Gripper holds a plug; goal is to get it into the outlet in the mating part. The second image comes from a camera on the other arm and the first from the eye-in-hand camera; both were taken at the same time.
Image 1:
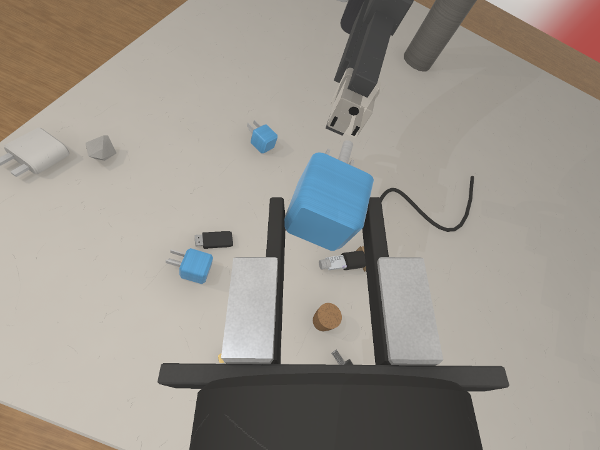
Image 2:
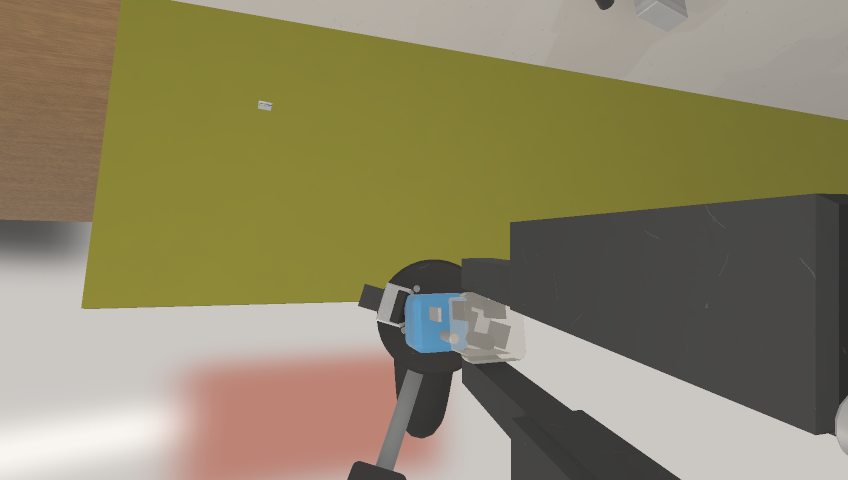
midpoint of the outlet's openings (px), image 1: (348, 119)
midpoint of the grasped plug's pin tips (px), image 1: (343, 151)
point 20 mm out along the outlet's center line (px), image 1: (342, 146)
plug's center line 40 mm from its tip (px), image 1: (322, 219)
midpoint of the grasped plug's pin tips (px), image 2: (454, 325)
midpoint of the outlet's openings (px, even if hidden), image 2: (471, 322)
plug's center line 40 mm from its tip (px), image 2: (431, 319)
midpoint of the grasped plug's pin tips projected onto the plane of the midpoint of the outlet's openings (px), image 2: (473, 329)
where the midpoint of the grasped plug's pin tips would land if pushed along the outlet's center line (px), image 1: (352, 116)

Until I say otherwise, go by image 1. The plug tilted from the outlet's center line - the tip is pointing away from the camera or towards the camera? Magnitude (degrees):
towards, 1°

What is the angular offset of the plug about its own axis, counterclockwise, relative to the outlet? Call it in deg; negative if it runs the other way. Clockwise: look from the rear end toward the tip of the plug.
0

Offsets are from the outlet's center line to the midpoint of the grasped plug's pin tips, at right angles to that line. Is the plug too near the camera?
Yes

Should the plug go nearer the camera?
No
